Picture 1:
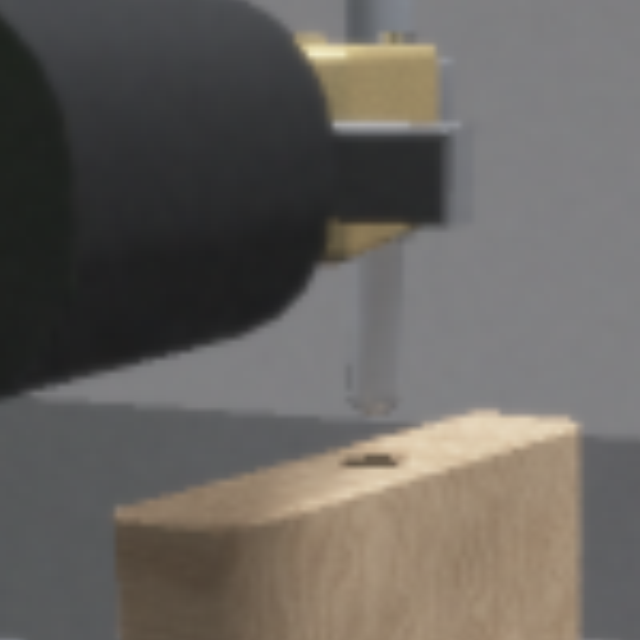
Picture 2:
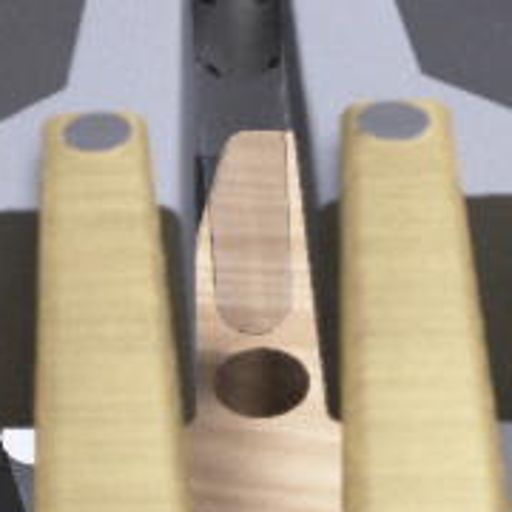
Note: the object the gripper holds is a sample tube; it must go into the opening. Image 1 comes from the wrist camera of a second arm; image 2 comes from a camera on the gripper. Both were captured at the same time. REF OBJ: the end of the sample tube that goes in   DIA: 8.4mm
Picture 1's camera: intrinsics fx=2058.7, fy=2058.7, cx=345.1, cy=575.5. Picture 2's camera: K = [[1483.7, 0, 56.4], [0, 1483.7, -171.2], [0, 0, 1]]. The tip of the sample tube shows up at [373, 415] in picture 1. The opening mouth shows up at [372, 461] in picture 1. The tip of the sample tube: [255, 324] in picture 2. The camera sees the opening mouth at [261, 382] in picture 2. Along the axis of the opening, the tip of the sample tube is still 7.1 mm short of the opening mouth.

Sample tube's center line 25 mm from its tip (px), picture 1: [375, 252]
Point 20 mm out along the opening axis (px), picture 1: [369, 332]
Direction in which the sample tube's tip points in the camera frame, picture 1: [-0.01, 0.97, 0.25]
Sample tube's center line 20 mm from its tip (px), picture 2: [245, 168]
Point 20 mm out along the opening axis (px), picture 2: [244, 230]
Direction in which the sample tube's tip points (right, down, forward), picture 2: [0.10, 0.92, 0.38]
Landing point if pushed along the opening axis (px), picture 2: [261, 376]
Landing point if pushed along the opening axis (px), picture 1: [375, 460]

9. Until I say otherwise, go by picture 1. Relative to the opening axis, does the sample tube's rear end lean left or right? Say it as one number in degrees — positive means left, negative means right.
-2

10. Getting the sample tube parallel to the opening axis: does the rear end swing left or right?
Left

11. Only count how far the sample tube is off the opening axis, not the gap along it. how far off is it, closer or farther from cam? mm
farther, 0.7 mm

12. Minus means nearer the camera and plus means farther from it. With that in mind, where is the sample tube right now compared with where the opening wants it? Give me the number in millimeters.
+0.7 mm
